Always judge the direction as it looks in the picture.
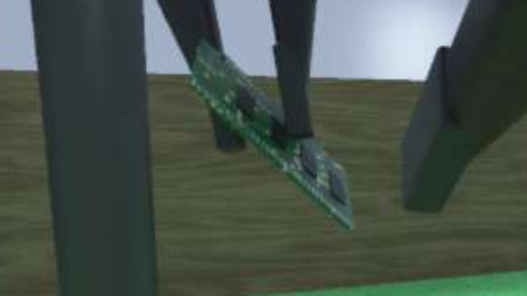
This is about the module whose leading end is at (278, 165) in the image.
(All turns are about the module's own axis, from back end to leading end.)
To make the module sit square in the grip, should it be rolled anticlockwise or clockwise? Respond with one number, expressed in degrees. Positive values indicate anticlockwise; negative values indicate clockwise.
-32
